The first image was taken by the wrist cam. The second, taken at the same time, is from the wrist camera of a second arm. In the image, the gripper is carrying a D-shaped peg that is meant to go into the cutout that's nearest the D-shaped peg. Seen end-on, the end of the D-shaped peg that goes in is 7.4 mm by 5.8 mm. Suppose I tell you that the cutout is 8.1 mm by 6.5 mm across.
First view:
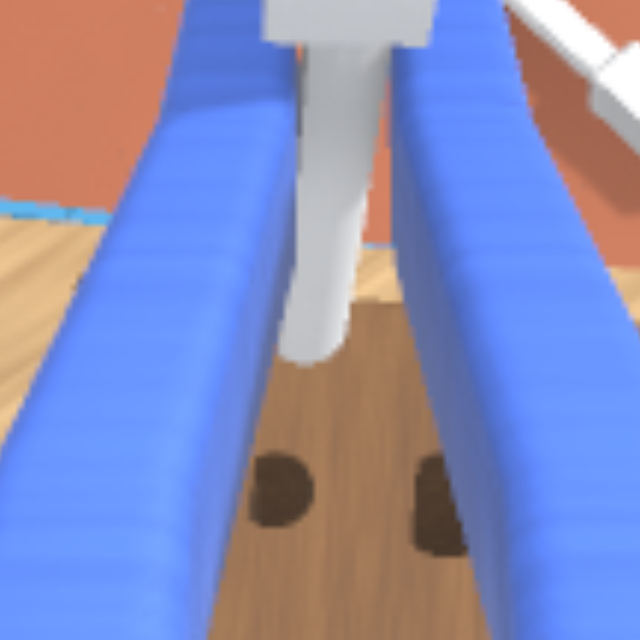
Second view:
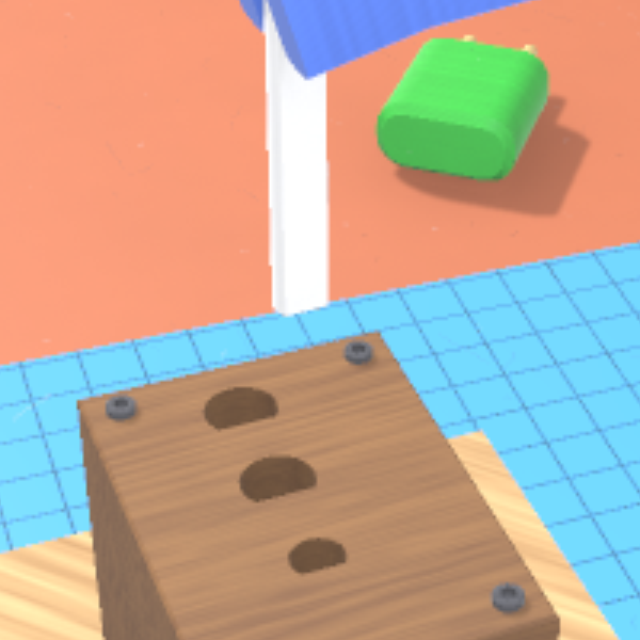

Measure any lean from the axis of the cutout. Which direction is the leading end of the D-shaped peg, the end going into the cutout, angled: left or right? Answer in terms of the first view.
left

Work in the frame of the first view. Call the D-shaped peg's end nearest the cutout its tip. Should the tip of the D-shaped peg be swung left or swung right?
It should be swung right.

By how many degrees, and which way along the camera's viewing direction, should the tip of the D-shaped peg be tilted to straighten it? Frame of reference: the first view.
2° toward the camera

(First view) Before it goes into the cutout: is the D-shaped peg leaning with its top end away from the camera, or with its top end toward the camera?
toward

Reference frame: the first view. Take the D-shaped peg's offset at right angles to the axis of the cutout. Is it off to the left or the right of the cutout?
right

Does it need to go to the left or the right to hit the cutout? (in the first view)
left
